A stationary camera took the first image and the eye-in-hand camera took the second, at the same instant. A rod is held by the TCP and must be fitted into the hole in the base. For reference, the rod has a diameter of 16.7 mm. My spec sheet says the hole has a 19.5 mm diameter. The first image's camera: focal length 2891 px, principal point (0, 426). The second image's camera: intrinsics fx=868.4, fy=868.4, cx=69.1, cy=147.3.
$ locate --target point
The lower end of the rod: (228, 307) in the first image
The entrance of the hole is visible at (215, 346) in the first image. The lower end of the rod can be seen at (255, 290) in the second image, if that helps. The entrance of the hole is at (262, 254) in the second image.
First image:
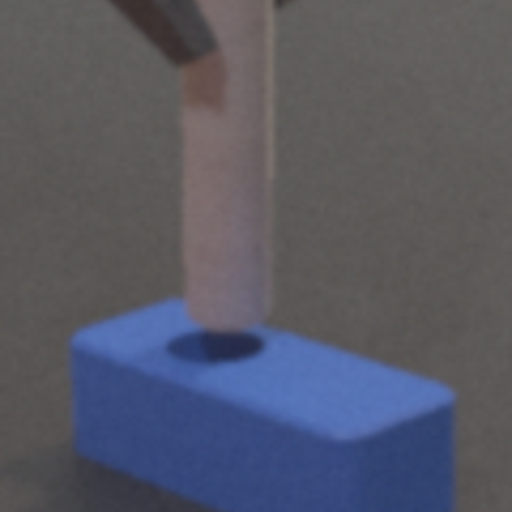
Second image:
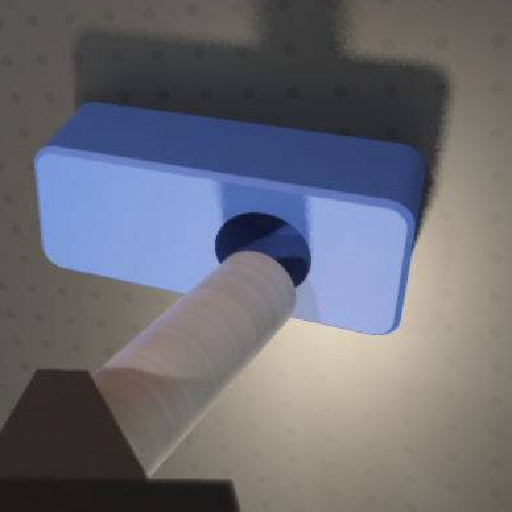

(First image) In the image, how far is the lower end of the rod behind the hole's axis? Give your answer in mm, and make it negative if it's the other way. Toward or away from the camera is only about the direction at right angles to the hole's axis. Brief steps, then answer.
The first image: tip at (228, 307), hole at (215, 346)
The second image: tip at (255, 290), hole at (262, 254)
Let g be the gap along the axis, d the offset away from the first image's camera, and s the offset to the right in the first image
s ≈ 2.6 mm
In the first image it looks 7.5 mm out along the axis: 0.94 g + 0.35 d = 7.5
In the second image it looks 1.5 mm across the axis (right is positive): 0.89 d - 0.46 s = 1.5
Solving: g = 6.9 mm, d = 3.0 mm
Answer: 3.0

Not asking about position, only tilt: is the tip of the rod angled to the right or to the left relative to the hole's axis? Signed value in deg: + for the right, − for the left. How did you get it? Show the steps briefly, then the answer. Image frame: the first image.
Tip at (228, 307)
50 mm back along its center line: (227, 80)
If it were straight, that would be at (221, 55)
The difference has a component of 4.4 px to the right
At about 5.41 px/mm, that's 4.4 / 5.41 = 0.8 mm
Its tail end leans asin(0.8 / 50) = 1° that way, so its tip points to the left
Answer: -1

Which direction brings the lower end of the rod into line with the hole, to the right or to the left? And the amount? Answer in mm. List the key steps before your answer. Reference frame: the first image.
Tip at (228, 307), hole at (215, 346)
Gap along the axis ≈ 6.8 mm
Pushed straight in, it lands at (229, 340)
Its miss has a component of 13.4 px to the right
Scale that way ≈ 5.16 px/mm
Offset = 13.4 / 5.16 = 2.6 mm
Answer: left, 2.6 mm

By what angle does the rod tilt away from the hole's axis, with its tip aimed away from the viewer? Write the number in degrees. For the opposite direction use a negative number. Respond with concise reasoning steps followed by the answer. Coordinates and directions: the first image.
If it were straight, the rod would be seen about 70° from end-on
It's seen about 56° from end-on
Its tail end leans 70 - 56 = 14° toward the viewer, so its tip points away from the viewer
Answer: 14
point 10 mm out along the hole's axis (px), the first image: (214, 297)
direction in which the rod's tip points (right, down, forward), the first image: [0.05, 0.81, 0.59]
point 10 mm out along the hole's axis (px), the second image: (250, 282)
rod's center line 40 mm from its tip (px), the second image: (154, 390)
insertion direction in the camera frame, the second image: [0.40, -0.46, 0.79]
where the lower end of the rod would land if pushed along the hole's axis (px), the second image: (263, 270)

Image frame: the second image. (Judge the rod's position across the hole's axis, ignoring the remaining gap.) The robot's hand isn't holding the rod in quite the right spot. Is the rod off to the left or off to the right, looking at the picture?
It's off to the right.

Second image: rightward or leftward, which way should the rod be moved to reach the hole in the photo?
leftward
